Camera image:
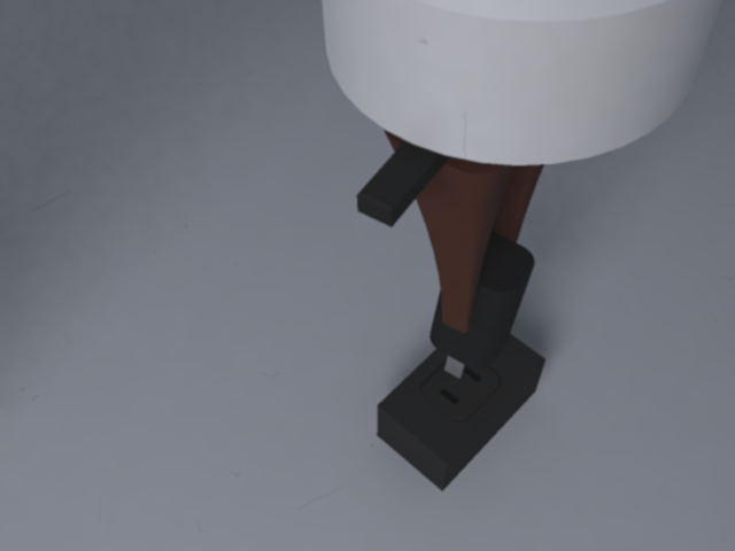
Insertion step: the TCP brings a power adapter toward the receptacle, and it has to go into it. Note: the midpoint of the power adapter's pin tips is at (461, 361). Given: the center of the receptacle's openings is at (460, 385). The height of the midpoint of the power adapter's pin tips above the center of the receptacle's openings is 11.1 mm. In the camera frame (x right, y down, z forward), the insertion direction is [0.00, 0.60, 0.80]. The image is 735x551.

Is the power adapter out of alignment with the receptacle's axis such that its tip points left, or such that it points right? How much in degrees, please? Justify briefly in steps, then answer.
Tip at (461, 361)
50 mm back along its center line: (488, 271)
If it were straight, that would be at (475, 278)
The difference has a component of 11.7 px right
At about 3.23 px/mm, that's 11.7 / 3.23 = 3.6 mm
Its top leans asin(3.6 / 50) = 4° that way, so its tip points left
Answer: 4° left
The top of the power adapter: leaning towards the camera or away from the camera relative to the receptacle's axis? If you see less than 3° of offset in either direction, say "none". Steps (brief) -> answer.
Tip at (461, 361)
50 mm back along its center line: (488, 271)
If it were straight, that would be at (475, 278)
The difference has a component of 9.7 px away from the camera
At about 2.55 px/mm, that's 9.7 / 2.55 = 3.8 mm
Its top leans asin(3.8 / 50) = 4° that way, so its tip points towards the camera
Answer: away
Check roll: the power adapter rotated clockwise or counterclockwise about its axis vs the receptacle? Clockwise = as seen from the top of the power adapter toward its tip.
counterclockwise
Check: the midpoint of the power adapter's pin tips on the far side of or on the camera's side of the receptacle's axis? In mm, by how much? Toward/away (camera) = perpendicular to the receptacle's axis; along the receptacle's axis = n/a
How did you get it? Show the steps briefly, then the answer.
Tip at (461, 361), receptacle at (460, 385)
Gap along the axis ≈ 11.1 mm
Pushed straight in, it lands at (458, 376)
Its miss has a component of 7.7 px away from the camera
Scale that way ≈ 2.37 px/mm
Offset = 7.7 / 2.37 = 3.2 mm
Answer: 3.2 mm to the far side
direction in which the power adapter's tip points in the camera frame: [-0.08, 0.64, 0.76]
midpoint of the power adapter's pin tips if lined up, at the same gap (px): (463, 369)
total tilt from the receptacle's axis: 6°
